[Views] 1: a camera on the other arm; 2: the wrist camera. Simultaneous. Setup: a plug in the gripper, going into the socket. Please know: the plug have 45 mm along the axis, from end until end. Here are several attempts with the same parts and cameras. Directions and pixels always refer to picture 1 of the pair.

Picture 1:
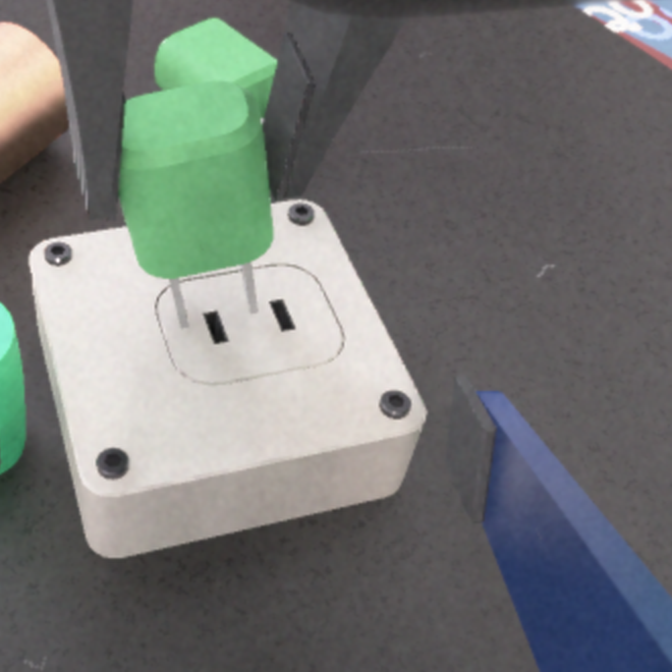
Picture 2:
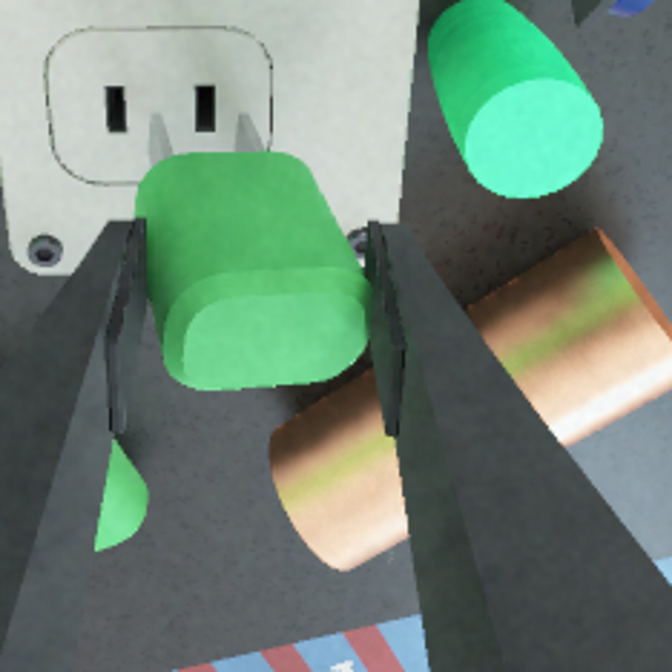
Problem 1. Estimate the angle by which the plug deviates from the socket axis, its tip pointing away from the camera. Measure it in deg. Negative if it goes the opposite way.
4
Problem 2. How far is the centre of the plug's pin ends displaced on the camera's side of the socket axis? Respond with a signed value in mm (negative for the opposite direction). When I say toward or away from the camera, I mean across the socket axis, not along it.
-1
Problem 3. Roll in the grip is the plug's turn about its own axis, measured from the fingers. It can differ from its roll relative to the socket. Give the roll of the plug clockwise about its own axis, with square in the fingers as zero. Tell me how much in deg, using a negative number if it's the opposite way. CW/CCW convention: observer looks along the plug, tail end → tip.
7

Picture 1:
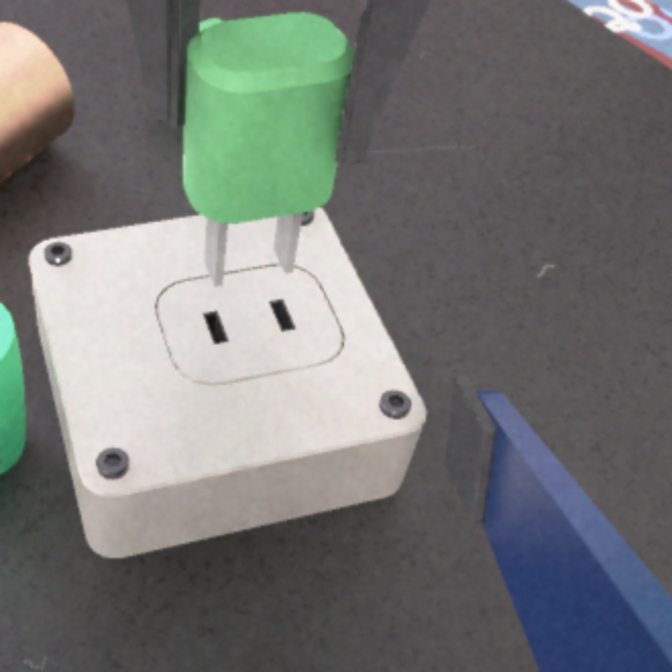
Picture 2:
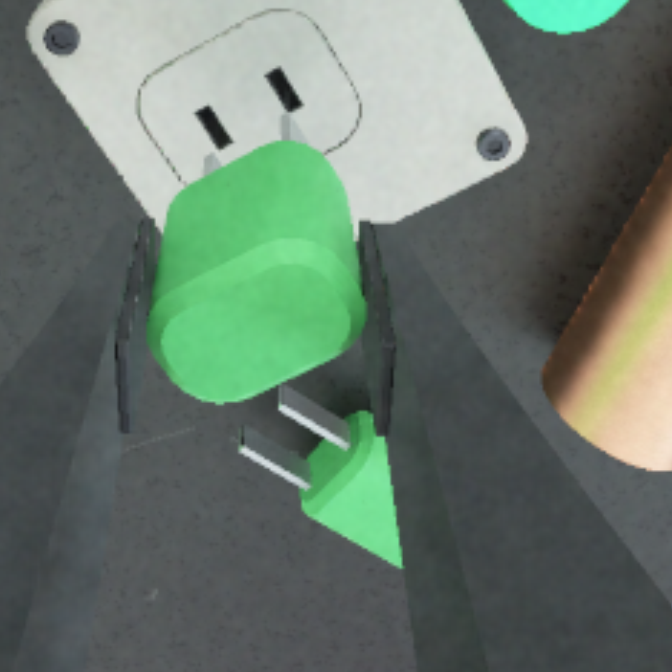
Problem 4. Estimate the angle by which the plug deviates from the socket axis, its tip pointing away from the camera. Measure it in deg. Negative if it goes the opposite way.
0
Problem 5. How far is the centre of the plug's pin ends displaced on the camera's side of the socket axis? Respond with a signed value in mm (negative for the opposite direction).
-2
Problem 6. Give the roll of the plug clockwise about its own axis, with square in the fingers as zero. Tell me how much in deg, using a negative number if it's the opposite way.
-31

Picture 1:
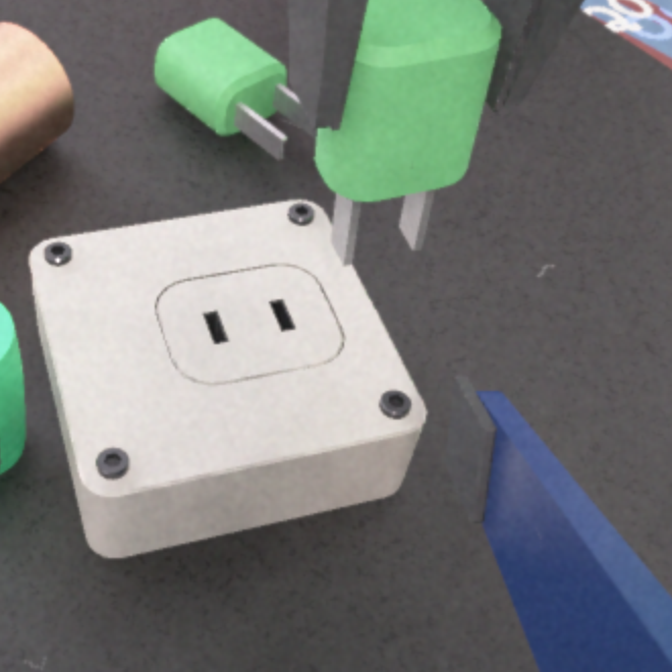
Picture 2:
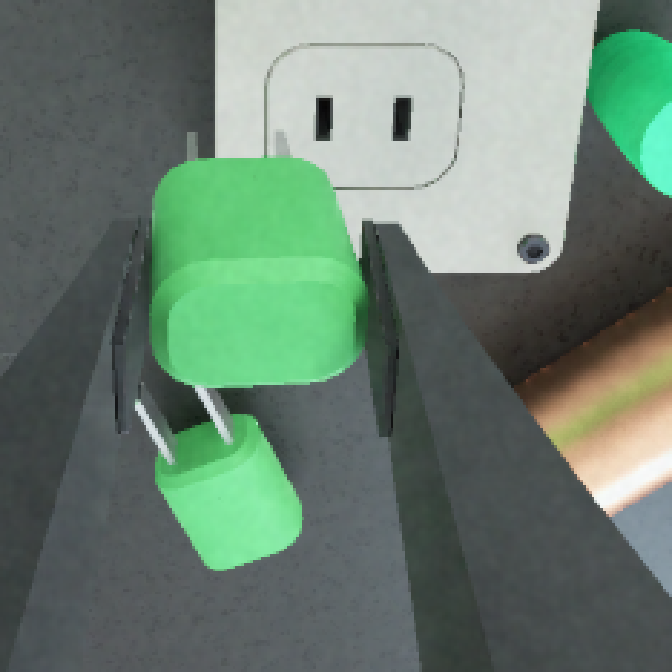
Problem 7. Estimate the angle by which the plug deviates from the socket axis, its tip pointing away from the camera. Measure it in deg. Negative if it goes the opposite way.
1
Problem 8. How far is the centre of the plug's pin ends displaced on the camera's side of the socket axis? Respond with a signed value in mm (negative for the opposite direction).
-8
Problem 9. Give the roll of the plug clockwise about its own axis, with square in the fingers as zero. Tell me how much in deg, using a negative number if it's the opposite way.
0
